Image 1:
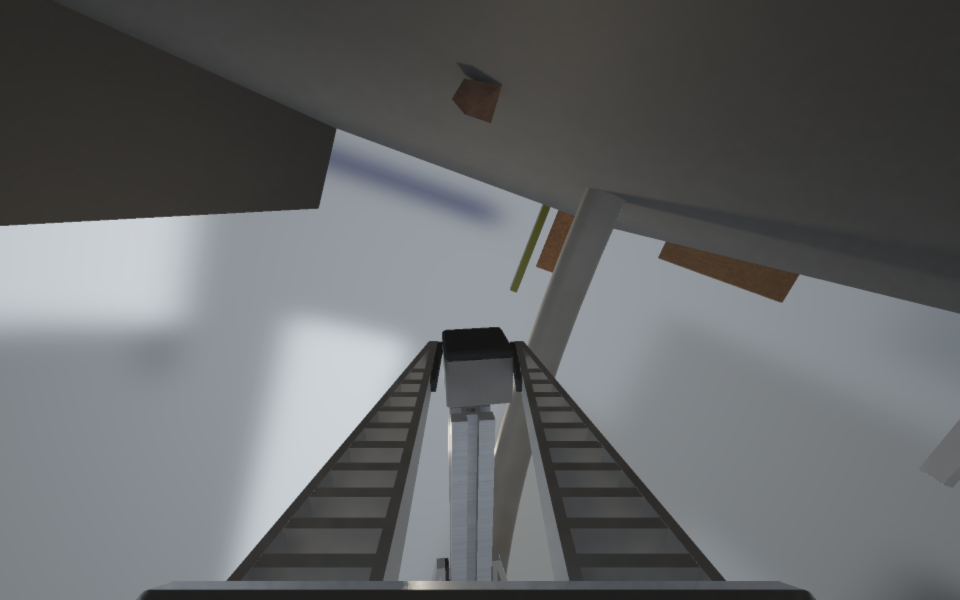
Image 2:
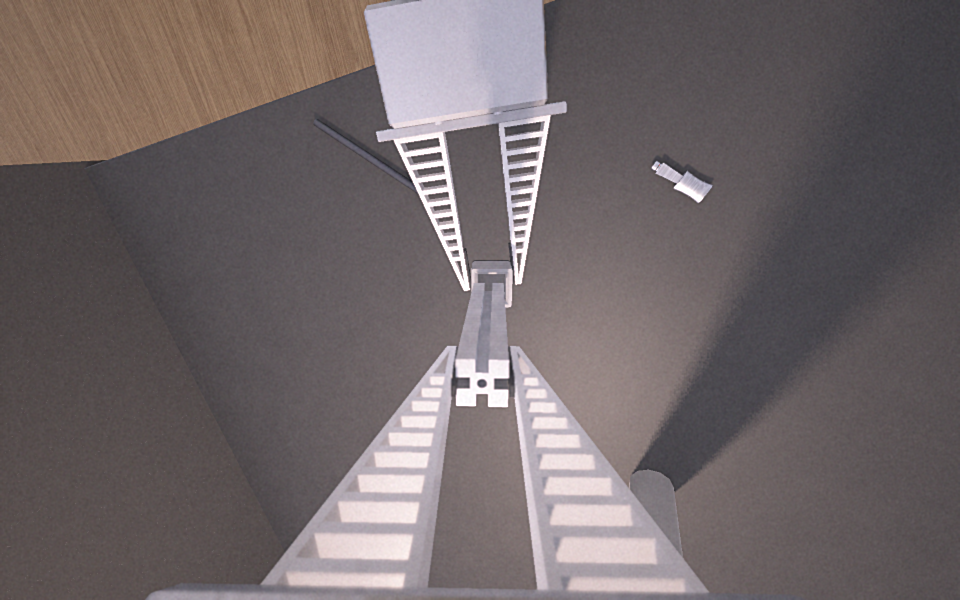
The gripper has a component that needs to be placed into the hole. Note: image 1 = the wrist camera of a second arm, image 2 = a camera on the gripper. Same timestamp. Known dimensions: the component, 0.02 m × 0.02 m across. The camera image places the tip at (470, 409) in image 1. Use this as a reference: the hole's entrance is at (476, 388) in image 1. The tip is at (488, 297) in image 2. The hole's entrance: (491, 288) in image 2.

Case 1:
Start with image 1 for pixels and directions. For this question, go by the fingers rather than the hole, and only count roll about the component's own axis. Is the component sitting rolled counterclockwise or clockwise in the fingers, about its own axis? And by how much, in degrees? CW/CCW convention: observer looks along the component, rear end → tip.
0 deg
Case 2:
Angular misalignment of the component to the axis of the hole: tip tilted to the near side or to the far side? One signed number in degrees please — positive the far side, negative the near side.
4
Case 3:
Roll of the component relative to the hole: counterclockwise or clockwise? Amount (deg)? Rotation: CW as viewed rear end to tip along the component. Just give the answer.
0 deg
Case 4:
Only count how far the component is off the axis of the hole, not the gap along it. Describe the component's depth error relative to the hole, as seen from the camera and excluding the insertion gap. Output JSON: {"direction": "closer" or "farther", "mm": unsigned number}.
{"direction": "farther", "mm": 2}
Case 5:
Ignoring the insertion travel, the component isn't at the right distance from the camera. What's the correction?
Bring it closer to the camera.
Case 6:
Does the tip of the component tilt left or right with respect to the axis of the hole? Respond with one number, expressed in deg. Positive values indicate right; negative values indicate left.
2
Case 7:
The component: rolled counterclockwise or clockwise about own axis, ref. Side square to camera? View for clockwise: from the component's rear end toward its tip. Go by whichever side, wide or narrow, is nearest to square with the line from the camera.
clockwise
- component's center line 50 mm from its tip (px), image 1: (469, 501)
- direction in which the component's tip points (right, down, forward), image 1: [0.01, -0.98, -0.21]
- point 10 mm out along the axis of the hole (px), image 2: (492, 293)
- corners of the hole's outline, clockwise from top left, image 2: (477, 274), (506, 274), (505, 301), (477, 301)
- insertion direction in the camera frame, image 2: [0.02, -0.35, 0.93]
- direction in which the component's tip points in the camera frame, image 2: [0.05, -0.30, 0.95]
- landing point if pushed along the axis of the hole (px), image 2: (488, 291)
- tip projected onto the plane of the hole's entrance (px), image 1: (470, 386)
